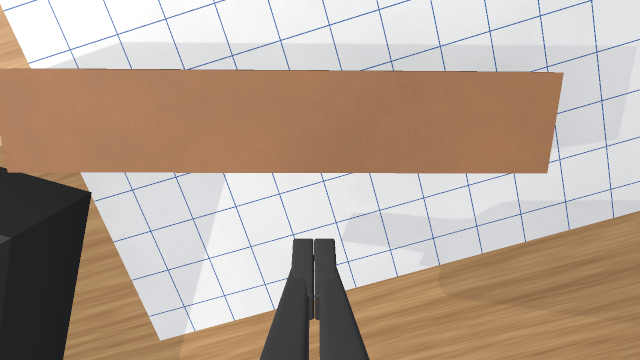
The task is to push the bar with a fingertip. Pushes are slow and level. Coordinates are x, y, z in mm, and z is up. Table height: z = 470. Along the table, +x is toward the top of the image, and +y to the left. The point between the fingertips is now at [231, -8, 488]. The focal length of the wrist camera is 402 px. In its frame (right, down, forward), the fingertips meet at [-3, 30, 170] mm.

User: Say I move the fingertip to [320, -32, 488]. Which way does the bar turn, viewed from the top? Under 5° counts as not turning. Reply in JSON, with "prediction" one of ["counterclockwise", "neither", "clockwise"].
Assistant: {"prediction": "counterclockwise"}

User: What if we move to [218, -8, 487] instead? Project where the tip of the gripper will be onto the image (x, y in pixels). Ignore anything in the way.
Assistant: [314, 275]

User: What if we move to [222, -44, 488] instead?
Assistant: [399, 267]
